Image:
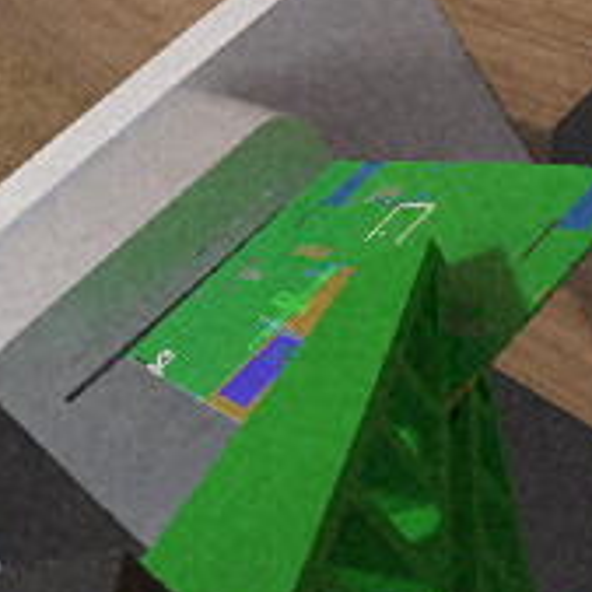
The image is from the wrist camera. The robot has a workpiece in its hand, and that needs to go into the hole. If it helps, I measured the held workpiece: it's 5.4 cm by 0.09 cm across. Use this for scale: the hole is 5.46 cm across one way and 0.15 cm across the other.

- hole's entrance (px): (177, 304)
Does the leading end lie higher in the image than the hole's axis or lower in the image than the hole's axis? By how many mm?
higher, 8.8 mm
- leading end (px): (235, 255)
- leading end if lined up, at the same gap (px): (183, 309)
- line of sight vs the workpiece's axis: 23°
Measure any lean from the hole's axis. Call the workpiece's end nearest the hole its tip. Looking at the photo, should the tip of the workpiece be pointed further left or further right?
It should be pointed further right.
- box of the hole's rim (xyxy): [67, 207, 285, 401]
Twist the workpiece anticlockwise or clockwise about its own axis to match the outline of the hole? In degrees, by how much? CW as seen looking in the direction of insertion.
anticlockwise, 1°
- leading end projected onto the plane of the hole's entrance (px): (229, 251)
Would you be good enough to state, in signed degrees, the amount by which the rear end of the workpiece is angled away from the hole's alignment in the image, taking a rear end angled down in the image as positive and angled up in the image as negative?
-9°
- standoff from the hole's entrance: 3.1 mm
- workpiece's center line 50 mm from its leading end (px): (372, 287)
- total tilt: 9°
